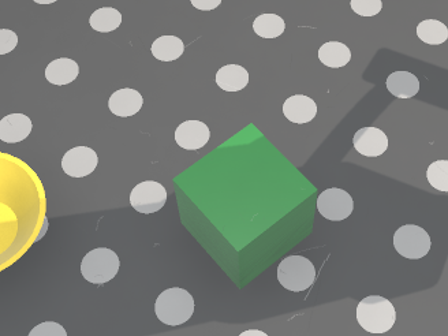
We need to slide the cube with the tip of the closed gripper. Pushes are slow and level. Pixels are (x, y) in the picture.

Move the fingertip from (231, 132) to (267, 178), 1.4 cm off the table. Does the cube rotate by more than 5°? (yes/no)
yes
